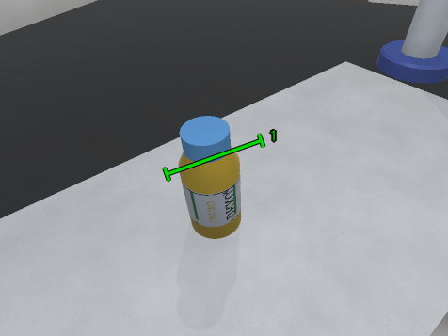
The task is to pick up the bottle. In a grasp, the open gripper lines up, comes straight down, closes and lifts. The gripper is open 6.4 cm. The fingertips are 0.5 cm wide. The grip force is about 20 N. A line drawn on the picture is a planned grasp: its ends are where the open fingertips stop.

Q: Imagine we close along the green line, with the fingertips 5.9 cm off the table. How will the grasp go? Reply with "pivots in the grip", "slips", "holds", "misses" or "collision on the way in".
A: holds
